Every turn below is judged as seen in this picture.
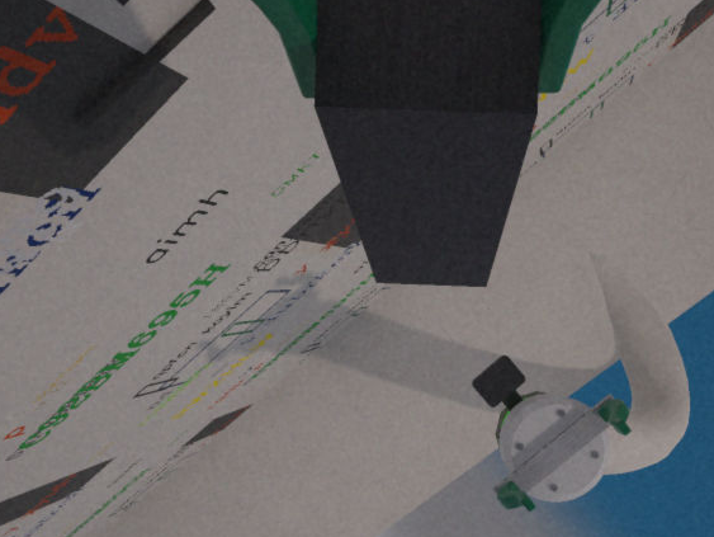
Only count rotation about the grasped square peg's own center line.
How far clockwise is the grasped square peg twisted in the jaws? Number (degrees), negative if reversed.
+3
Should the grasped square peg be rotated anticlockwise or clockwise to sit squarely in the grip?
anticlockwise
